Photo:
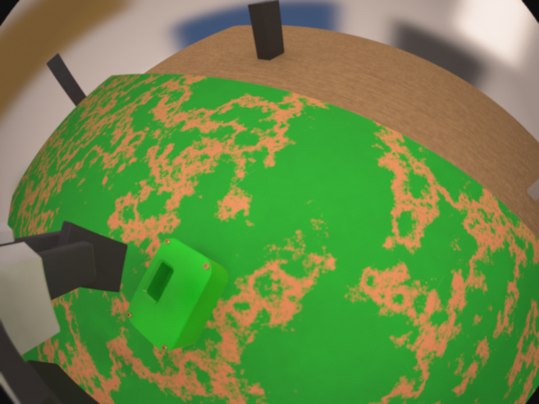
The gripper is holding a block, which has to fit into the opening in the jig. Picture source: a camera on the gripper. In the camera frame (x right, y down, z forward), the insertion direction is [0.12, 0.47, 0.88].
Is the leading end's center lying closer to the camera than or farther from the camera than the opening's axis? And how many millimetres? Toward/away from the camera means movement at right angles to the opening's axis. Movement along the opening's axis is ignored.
2.5 mm closer

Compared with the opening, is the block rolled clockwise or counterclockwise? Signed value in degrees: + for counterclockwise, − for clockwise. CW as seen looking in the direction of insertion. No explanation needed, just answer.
17.6

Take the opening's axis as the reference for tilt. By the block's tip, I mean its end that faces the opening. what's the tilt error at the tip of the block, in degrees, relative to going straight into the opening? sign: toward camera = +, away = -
+4.7°

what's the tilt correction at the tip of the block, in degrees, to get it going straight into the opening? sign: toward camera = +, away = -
-4.7°
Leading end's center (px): x=117, y=266
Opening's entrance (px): x=157, y=281
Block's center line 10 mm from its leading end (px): x=103, y=263
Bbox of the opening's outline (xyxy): [144, 260, 172, 302]
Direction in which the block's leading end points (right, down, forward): [0.20, 0.38, 0.90]
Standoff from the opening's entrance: 43.1 mm
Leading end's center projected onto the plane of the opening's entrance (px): x=160, y=280
